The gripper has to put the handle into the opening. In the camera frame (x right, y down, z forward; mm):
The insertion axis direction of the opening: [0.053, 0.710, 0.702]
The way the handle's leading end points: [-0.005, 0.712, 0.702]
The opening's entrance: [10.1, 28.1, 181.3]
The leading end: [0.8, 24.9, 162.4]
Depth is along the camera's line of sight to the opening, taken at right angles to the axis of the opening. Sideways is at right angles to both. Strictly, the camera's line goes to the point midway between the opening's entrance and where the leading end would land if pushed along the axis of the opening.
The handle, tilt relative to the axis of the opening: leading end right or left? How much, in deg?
Left, 3°
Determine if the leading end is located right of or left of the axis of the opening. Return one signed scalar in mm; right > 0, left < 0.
-9
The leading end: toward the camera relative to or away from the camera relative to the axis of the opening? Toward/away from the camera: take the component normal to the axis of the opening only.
Toward
